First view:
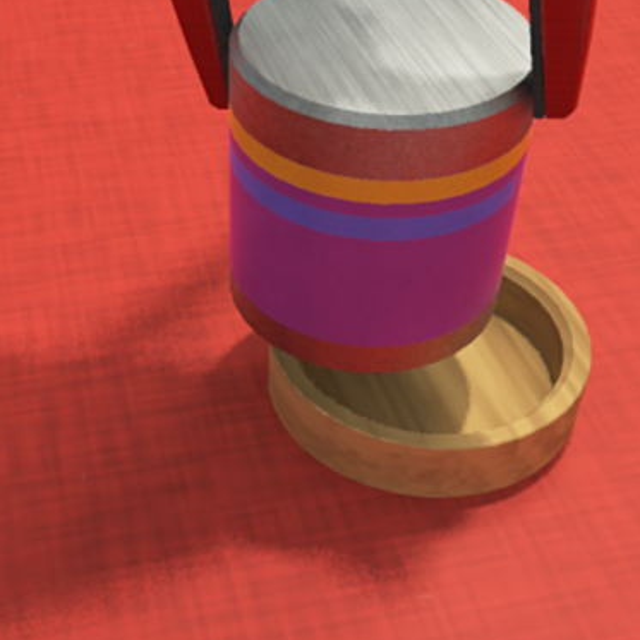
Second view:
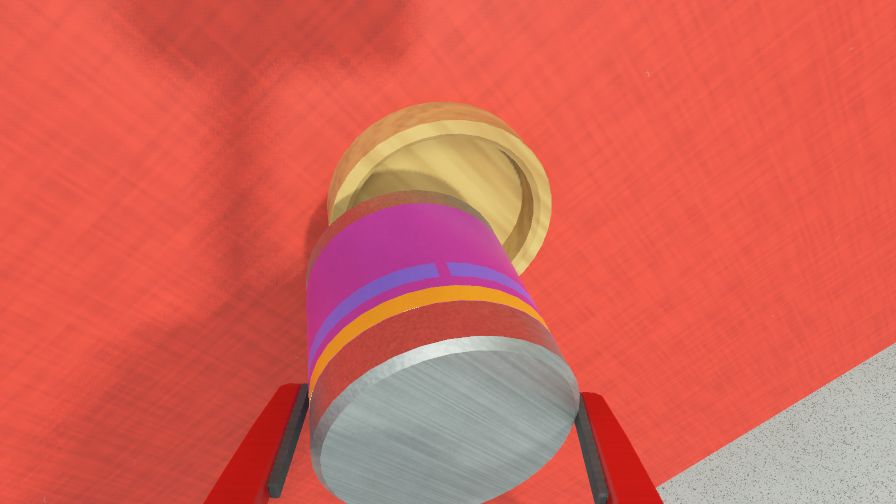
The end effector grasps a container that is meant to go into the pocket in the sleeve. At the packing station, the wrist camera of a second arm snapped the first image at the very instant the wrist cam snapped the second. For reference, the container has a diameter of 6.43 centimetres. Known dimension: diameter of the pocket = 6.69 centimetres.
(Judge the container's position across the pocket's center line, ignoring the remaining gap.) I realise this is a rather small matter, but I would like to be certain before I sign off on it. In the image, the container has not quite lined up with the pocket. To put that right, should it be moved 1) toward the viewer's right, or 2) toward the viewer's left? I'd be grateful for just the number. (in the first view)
1
